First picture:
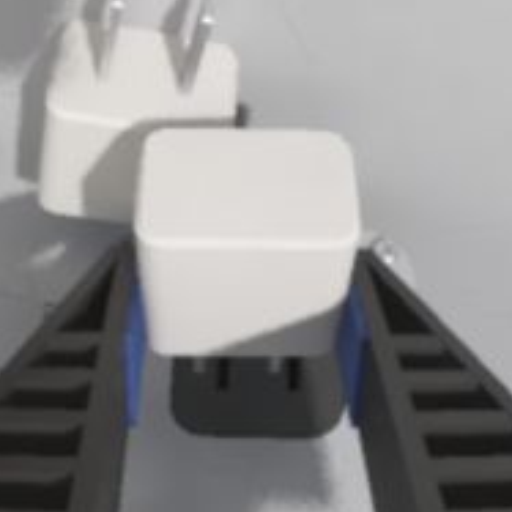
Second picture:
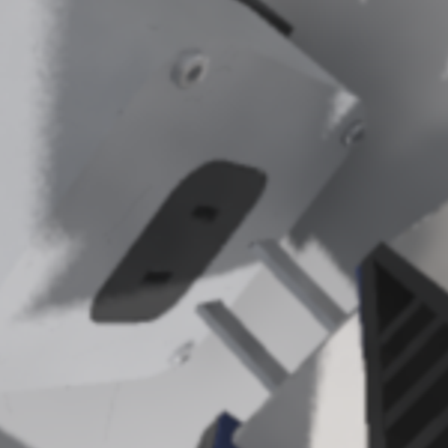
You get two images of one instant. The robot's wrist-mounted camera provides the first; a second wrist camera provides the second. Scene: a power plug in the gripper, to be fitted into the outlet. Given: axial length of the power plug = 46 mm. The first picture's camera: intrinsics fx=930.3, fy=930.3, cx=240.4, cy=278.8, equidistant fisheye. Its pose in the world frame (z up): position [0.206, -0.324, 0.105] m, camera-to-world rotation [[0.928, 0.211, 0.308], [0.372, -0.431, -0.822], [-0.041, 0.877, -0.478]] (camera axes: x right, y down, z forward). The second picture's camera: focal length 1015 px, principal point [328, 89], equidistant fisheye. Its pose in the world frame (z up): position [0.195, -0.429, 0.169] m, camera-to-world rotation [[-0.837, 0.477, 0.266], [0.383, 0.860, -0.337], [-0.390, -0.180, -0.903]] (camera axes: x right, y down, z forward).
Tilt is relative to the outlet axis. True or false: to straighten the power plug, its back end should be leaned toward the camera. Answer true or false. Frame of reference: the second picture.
true
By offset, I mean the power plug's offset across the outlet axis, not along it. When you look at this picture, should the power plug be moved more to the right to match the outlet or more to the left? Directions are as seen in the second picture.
left
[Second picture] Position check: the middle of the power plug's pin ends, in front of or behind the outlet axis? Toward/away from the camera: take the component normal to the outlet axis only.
in front
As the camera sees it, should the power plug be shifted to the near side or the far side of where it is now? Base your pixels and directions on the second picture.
the far side
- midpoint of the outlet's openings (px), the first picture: [258, 372]
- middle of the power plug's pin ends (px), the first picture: [236, 357]
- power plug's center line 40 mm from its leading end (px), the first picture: [245, 209]
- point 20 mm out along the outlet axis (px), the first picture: [254, 323]
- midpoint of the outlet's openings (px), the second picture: [180, 246]
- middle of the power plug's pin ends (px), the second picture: [232, 273]
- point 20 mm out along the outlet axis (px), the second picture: [271, 336]
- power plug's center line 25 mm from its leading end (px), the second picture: [353, 399]
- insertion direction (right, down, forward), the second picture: [-0.70, -0.58, 0.42]
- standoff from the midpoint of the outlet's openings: 9.9 mm
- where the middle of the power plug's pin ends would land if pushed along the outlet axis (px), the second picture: [188, 229]
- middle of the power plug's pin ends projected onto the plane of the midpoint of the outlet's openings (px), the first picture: [239, 379]
